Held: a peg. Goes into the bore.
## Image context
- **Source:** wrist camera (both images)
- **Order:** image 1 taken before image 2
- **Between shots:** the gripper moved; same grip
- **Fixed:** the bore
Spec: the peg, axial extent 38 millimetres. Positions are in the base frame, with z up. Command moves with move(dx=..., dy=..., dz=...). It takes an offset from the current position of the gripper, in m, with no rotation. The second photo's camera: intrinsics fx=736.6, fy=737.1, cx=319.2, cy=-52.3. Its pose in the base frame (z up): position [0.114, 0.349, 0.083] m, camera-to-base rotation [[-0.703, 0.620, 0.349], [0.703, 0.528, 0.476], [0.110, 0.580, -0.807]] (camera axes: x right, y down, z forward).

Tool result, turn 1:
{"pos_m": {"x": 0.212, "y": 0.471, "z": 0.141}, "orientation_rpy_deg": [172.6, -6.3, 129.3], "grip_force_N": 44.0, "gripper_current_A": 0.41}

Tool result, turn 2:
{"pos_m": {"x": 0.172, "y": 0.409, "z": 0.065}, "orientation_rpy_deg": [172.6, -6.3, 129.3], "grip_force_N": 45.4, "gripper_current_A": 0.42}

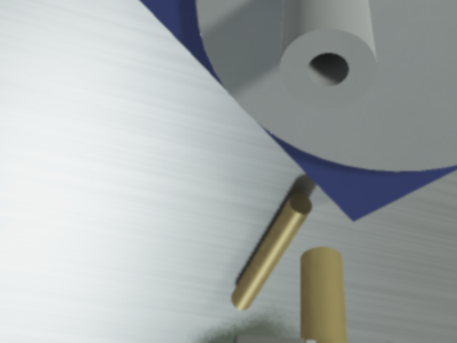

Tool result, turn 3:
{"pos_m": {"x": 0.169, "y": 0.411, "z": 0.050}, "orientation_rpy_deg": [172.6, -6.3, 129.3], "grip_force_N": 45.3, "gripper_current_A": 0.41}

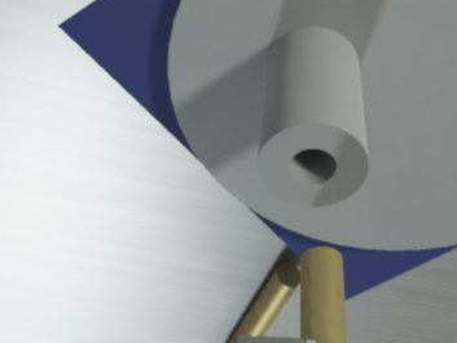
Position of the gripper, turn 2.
{"x": 0.172, "y": 0.409, "z": 0.065}
